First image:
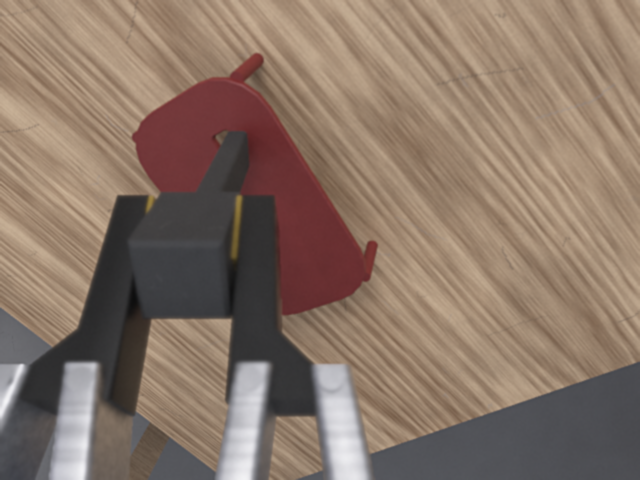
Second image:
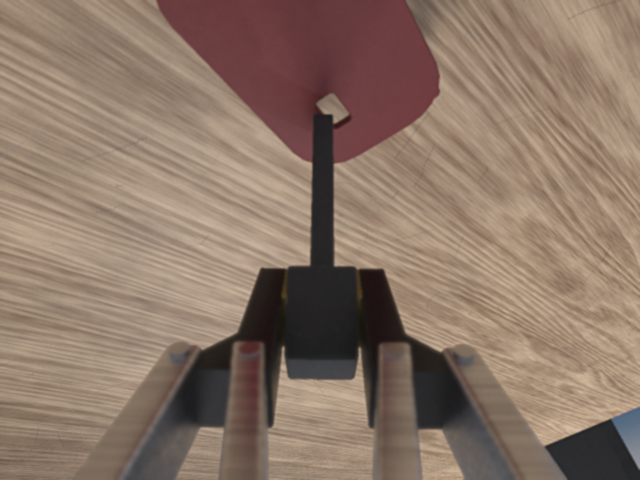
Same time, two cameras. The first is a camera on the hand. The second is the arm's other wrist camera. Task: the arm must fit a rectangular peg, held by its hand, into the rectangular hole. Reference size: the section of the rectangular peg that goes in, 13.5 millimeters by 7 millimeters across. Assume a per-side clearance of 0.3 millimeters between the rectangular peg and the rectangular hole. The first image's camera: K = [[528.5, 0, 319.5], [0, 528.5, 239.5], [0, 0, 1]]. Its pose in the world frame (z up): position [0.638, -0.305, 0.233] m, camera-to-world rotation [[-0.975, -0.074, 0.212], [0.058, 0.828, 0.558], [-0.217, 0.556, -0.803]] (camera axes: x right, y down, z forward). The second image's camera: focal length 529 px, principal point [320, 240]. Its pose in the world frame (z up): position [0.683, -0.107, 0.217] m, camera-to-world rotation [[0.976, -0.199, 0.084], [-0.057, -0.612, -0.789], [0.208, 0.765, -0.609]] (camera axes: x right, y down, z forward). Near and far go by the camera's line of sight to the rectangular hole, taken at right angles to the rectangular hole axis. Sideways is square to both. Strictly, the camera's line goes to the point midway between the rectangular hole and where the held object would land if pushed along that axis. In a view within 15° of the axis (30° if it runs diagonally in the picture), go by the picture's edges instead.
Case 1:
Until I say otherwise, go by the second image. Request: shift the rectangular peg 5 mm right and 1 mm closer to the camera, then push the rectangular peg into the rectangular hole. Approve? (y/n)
No. Tilt the rectangular peg's back end 14° right and 3° closer to the camera, pivoting on its leading end. Twist it 31° counterclockwise, as seen from its back end. Then make that move, and push it straight in.
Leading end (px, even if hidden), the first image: [238, 149]
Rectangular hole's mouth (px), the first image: [230, 150]
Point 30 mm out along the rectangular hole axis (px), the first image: [197, 190]
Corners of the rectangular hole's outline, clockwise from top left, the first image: [211, 138], [227, 129], [249, 162], [233, 170]
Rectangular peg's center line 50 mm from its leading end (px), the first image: [213, 207]
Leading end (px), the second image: [323, 125]
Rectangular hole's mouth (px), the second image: [334, 111]
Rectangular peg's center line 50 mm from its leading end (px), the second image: [322, 247]
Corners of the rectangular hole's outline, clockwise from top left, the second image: [314, 105], [333, 93], [352, 118], [334, 129]
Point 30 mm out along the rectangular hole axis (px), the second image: [355, 169]
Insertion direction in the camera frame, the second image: [-0.21, -0.77, 0.61]
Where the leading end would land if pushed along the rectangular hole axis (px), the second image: [321, 119]
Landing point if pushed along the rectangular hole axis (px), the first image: [242, 145]
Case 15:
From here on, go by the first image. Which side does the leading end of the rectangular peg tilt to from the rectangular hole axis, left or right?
Left
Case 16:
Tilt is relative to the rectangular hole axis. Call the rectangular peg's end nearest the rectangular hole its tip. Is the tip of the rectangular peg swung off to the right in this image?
No.
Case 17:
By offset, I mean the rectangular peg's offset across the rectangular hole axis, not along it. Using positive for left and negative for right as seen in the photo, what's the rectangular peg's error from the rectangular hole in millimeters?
-2 mm
